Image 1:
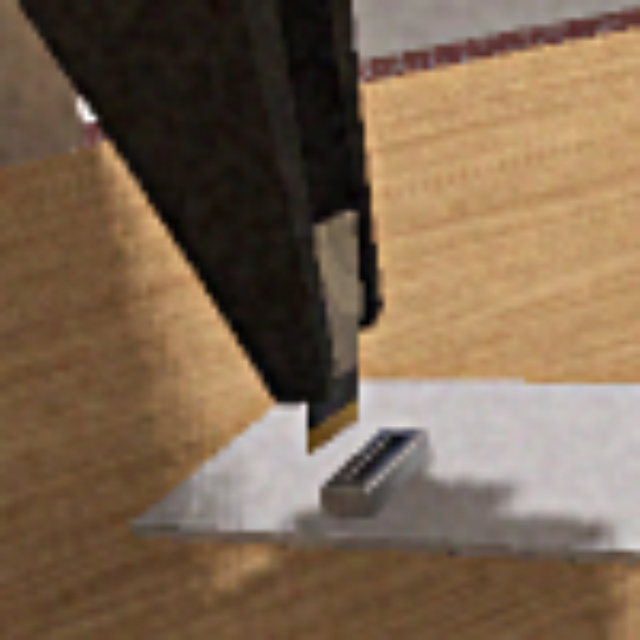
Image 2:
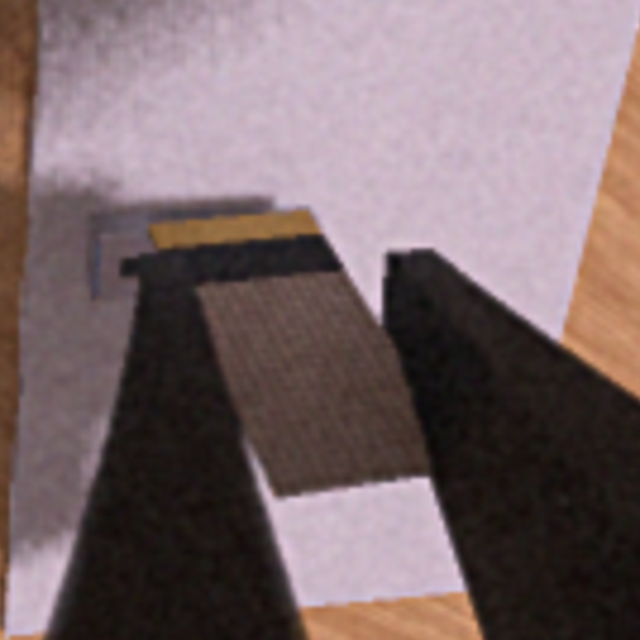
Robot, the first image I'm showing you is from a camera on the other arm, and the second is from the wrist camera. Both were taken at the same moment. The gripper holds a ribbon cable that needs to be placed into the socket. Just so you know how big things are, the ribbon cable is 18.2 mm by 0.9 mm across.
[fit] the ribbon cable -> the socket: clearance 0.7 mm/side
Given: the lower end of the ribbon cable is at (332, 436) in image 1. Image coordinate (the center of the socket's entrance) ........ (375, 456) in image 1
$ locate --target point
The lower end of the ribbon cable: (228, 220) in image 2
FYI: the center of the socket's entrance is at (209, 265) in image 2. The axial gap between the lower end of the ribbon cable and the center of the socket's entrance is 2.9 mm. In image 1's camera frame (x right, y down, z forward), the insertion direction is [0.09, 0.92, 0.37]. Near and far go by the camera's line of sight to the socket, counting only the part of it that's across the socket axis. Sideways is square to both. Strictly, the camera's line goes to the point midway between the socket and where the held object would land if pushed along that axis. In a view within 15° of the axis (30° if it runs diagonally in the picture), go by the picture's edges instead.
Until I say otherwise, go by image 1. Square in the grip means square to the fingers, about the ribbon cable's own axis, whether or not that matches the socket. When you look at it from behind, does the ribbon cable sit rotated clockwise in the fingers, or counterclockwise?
clockwise

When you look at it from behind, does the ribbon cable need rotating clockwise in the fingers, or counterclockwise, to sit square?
counterclockwise

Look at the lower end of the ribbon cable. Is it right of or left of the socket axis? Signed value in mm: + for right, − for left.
-6

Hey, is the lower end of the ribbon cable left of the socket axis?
Yes

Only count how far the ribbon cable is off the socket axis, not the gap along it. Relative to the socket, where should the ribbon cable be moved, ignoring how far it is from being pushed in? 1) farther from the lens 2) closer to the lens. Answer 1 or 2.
2

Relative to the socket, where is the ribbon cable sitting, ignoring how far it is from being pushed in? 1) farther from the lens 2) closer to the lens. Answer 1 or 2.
1

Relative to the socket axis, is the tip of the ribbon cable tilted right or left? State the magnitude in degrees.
9° left

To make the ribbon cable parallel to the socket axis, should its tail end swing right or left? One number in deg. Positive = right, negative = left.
-9
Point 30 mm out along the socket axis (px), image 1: (351, 276)
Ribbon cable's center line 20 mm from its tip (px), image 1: (336, 317)
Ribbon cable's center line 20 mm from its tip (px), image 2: (300, 349)
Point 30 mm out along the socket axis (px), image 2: (297, 440)
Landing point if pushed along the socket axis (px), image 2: (221, 206)
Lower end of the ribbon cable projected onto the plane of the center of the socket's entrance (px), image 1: (335, 453)

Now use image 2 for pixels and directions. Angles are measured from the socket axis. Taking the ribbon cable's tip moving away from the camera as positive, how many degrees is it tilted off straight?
-9°

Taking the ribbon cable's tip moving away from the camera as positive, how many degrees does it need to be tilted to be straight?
9°
